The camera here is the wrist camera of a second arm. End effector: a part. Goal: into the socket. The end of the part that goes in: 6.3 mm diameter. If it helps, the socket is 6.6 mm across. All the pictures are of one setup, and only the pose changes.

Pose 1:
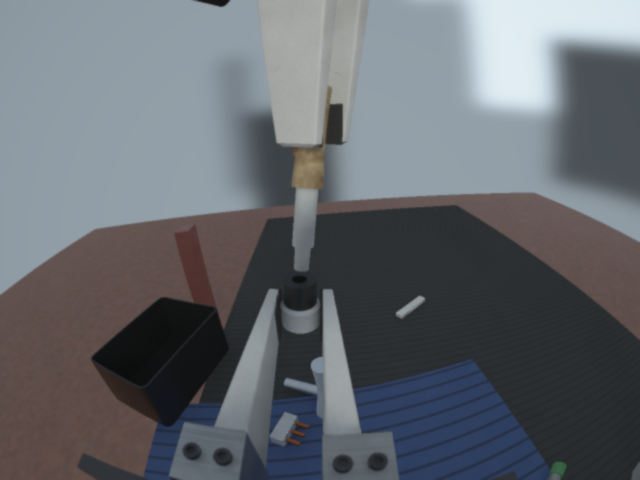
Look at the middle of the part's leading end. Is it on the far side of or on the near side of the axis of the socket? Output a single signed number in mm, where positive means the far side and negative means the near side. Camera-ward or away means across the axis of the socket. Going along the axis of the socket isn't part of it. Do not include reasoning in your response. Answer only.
3.6

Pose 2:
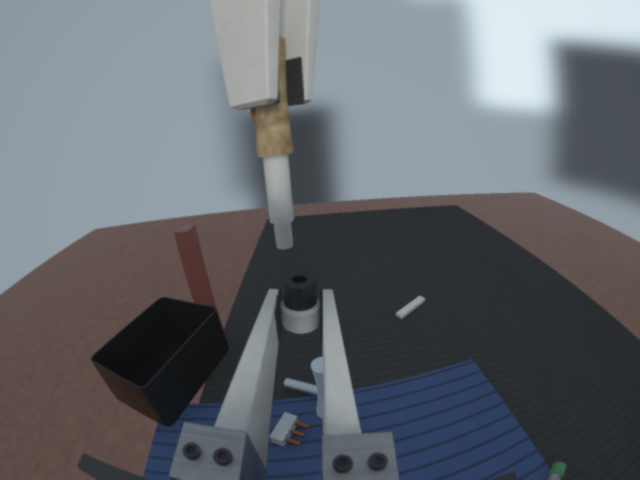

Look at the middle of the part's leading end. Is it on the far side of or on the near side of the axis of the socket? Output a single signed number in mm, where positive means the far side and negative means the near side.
-3.9
